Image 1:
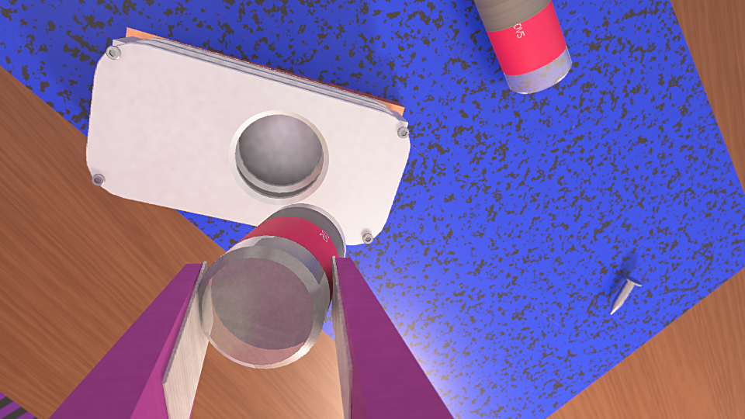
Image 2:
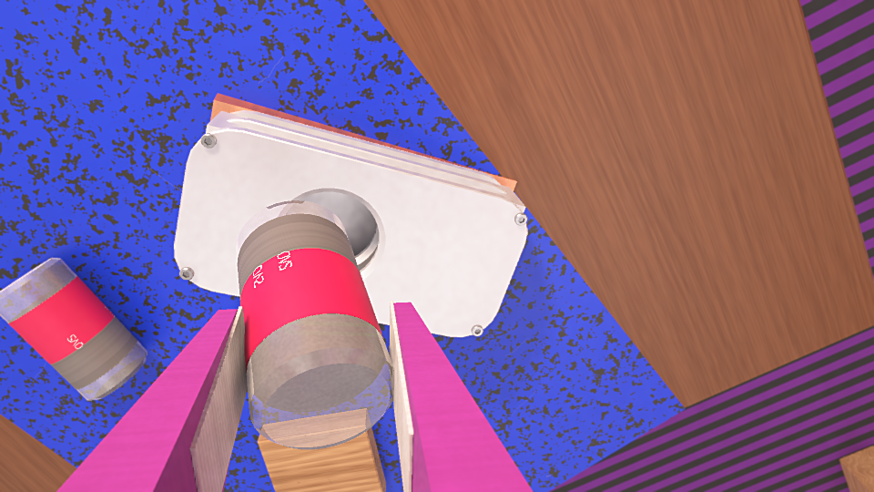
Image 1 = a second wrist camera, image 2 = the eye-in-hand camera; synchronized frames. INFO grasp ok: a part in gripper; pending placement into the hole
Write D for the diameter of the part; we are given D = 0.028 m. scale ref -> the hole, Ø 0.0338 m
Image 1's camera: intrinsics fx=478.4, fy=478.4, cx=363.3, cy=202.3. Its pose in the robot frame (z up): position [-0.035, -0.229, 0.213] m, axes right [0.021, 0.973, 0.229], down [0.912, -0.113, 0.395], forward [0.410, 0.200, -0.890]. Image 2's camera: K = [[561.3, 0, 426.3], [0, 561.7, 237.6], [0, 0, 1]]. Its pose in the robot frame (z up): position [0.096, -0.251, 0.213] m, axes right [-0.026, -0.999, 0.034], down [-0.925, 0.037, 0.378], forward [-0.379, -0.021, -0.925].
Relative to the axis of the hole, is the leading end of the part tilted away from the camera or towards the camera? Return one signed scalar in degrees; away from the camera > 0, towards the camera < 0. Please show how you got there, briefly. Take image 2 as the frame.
Leading end at (292, 242)
50 mm back along its center line: (324, 390)
If it were straight, that would be at (268, 355)
The difference has a component of 37.2 px away from the camera
At about 4.4 px/mm, that's 37.2 / 4.4 = 8.5 mm
Its rear end leans asin(8.5 / 50) = 10° that way, so its leading end points towards the camera
So: -10

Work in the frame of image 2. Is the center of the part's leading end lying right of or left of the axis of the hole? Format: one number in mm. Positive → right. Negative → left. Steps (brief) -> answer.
Leading end at (292, 242), hole at (329, 241)
Gap along the axis ≈ 38.6 mm
Pushed straight in, it lands at (302, 193)
Its miss has a component of 32.9 px left
Scale that way ≈ 3.08 px/mm
Offset = 32.9 / 3.08 = 10.7 mm
So: -10.7

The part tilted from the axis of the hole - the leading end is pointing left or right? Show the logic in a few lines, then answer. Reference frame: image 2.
Leading end at (292, 242)
50 mm back along its center line: (324, 390)
If it were straight, that would be at (268, 355)
The difference has a component of 59.6 px right
At about 5.45 px/mm, that's 59.6 / 5.45 = 10.9 mm
Its rear end leans asin(10.9 / 50) = 13° that way, so its leading end points left
So: left

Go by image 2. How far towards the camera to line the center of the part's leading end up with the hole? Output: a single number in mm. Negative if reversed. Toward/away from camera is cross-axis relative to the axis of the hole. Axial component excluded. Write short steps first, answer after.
Image 2: leading end at (292, 242), hole at (329, 241)
Image 1: leading end at (303, 244), hole at (279, 159)
Let g be the gap along the axis, d the offset away from image 2's camera, and s the offset to the right in image 2
s ≈ -10.7 mm
In image 2 it looks 1.0 mm out along the axis: 0.41 g + 0.91 d + 0.06 s = 1.0
In image 1 it looks 26.4 mm out along the axis: 0.29 g - 0.96 d - 0.03 s = 26.4
Solving: g = 38.5 mm, d = -15.5 mm
So: -15.5
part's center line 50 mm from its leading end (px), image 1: (263, 304)
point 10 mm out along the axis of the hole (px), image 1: (278, 167)
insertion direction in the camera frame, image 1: [-0.13, -0.37, 0.92]
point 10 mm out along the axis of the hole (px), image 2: (328, 253)
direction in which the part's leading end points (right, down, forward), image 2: [-0.31, -0.57, 0.76]
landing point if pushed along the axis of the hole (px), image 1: (301, 200)
